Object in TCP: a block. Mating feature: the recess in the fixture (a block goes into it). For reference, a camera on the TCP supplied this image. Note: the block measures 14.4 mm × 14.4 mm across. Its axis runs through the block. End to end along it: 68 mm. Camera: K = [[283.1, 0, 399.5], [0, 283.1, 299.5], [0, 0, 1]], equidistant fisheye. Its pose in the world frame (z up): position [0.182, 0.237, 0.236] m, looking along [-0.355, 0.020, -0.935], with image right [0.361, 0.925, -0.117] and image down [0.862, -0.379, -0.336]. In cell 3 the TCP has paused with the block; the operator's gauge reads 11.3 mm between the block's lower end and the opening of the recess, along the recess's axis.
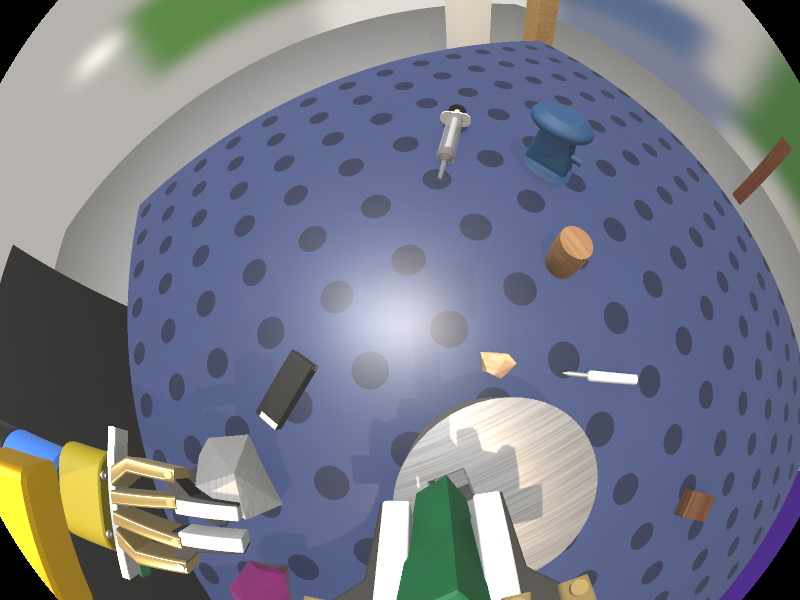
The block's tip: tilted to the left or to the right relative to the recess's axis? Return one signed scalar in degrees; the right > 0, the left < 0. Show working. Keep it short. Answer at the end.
Tip at [441, 495]
50 mm back along its center line: [444, 572]
If it were straight, that would be at [445, 559]
The difference has a component of 2.5 px to the left
At about 4.2 px/mm, that's 2.5 / 4.2 = 0.6 mm
Its rear end leans asin(0.6 / 50) = 1° that way, so its tip points to the right
So: +1

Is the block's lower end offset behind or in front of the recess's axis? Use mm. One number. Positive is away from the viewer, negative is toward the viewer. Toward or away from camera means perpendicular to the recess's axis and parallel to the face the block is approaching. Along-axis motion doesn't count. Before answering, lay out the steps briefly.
Tip at [441, 495], recess at [452, 491]
Gap along the axis ≈ 11.3 mm
Pushed straight in, it lands at [441, 487]
Its miss has a component of 5.1 px toward the viewer
Scale that way ≈ 2.01 px/mm
Offset = 5.1 / 2.01 = 2.5 mm
So: -2.5

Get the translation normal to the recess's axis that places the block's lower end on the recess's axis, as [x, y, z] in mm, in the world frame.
[3.6, 3.9, 0.0]

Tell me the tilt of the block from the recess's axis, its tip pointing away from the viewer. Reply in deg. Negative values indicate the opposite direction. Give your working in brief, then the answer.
Tip at [441, 495]
50 mm back along its center line: [444, 572]
If it were straight, that would be at [445, 559]
The difference has a component of 13.7 px away from the viewer
At about 2.98 px/mm, that's 13.7 / 2.98 = 4.6 mm
Its rear end leans asin(4.6 / 50) = 5° that way, so its tip points toward the viewer
So: -5

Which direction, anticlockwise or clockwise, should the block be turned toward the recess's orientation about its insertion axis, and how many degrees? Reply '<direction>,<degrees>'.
clockwise,14

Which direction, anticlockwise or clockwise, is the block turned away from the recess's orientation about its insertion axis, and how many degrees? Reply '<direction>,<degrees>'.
anticlockwise,14

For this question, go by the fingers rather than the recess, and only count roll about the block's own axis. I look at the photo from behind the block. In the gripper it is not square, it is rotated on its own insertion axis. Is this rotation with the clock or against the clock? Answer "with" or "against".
against

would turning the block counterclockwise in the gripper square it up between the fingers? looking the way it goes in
no

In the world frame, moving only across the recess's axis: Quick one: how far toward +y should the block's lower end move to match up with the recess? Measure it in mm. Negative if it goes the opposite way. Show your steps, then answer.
Move to the right ≈ 4.7 mm, along [0.24, 0.97, 0.00]
Move away from the viewer ≈ 2.5 mm, along [0.97, -0.24, 0.00]
y: 4.7 × 0.97 + 2.5 × -0.24 = 4.0 mm
So: +4.0

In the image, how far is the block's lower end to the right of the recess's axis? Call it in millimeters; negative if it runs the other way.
-4.7

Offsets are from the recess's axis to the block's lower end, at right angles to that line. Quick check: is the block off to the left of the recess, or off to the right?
It's off to the left.

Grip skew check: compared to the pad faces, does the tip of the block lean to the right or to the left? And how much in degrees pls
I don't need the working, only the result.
0°

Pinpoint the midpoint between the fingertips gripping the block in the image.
[442, 514]

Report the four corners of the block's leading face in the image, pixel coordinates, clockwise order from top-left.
[418, 492], [445, 476], [464, 498], [437, 514]

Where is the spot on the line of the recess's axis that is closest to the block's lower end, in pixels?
[453, 499]
